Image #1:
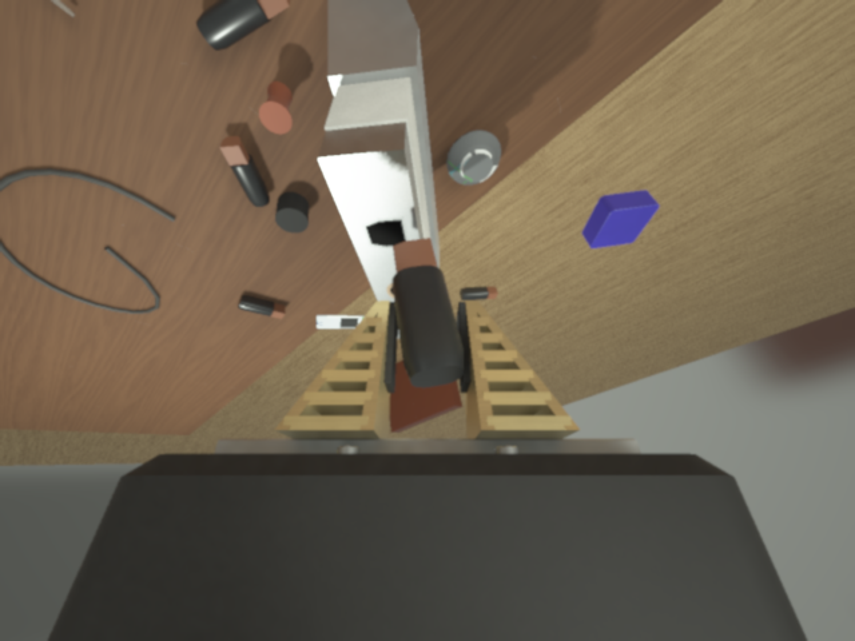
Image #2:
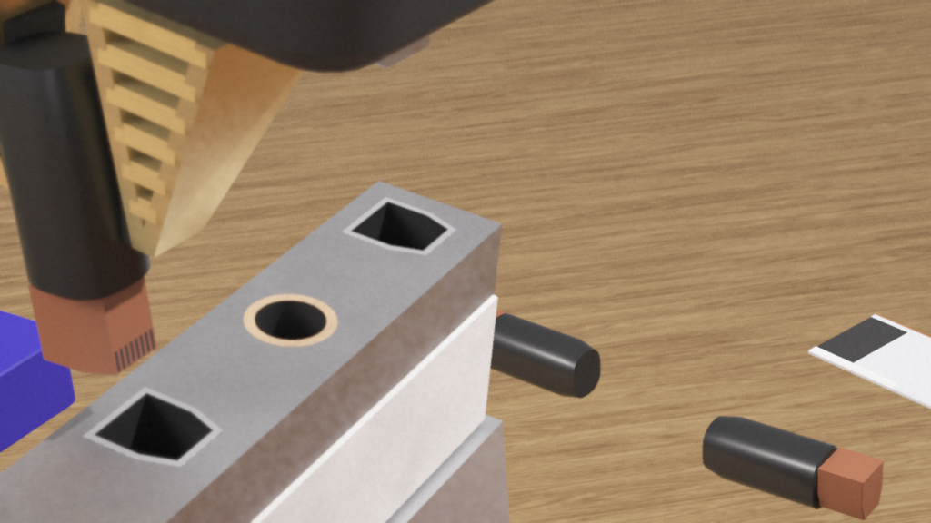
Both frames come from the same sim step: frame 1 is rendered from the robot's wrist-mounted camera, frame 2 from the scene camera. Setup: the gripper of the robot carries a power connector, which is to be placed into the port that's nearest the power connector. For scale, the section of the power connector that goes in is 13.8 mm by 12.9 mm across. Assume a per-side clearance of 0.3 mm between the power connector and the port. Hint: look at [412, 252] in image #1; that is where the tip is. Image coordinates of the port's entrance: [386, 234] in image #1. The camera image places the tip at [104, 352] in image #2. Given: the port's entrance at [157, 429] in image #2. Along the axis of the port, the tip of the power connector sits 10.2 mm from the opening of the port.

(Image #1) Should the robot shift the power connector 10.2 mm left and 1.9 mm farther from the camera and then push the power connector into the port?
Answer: Not yet. Swing the power connector's tail end 10 deg left and 3 deg farther from the camera, pivoting on its tip. Roll it 6 deg counterclockwise, as seen from its tail end. Then make that move, and guide it straight in.
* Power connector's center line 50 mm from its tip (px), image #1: [437, 375]
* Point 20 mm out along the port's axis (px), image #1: [382, 274]
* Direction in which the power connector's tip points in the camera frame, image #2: [0.08, 0.88, 0.47]
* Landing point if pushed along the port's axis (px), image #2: [105, 405]
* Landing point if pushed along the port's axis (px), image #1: [412, 233]
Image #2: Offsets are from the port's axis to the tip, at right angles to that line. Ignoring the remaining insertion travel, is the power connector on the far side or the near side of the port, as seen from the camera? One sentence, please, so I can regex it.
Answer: It is on the far side.
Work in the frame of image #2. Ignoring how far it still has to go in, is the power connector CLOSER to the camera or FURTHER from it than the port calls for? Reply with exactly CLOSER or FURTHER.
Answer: FURTHER
